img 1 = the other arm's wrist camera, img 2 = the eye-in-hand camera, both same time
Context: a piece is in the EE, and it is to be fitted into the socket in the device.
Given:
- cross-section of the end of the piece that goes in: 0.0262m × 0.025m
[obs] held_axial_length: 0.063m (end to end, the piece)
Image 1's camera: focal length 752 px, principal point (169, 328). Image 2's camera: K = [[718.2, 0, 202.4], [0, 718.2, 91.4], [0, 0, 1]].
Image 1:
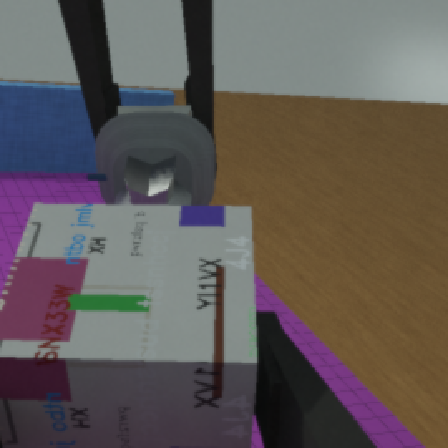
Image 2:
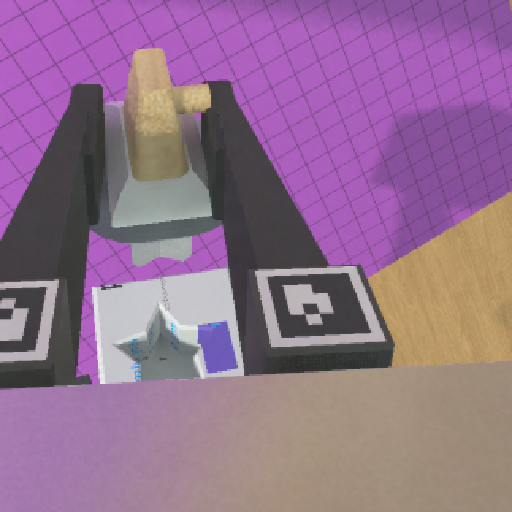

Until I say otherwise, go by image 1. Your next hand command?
Shift the piece 4 mm to the near side. Then slide it straight in.
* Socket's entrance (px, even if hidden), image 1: (138, 312)
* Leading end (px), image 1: (149, 211)
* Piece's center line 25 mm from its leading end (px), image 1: (155, 173)
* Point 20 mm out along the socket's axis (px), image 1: (144, 268)
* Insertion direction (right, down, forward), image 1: [-0.06, 0.66, -0.75]
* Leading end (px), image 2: (157, 239)
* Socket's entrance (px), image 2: (166, 350)
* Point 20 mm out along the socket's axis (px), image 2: (166, 317)
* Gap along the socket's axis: 56 mm
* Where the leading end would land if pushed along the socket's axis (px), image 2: (160, 341)
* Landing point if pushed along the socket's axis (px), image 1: (132, 323)
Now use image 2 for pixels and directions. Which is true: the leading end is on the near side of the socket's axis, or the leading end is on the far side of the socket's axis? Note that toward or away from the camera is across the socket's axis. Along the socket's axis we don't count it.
Far side
